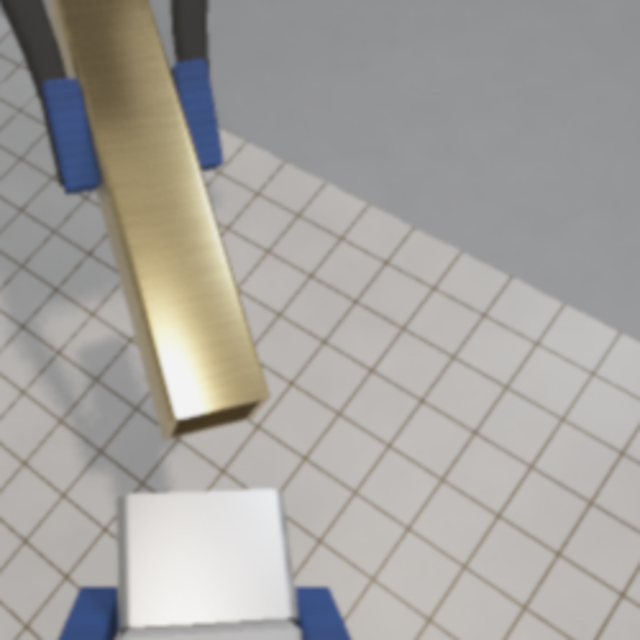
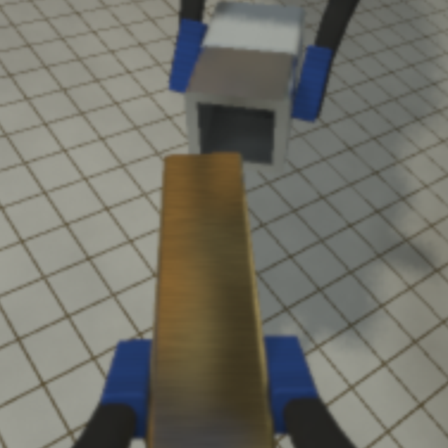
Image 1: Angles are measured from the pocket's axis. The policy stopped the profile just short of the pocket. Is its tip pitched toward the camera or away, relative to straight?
Its tip is pitched away from the camera.

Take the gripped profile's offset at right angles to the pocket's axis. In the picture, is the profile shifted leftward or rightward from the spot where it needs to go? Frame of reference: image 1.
It's shifted rightward.

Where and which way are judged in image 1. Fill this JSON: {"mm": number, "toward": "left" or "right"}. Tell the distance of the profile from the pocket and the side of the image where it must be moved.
{"mm": 5, "toward": "left"}

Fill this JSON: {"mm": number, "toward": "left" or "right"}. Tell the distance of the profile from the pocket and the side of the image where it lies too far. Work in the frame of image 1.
{"mm": 5, "toward": "right"}

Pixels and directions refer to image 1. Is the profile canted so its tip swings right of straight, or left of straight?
Right

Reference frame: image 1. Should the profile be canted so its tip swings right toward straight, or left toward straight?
Left

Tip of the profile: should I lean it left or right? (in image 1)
Left.
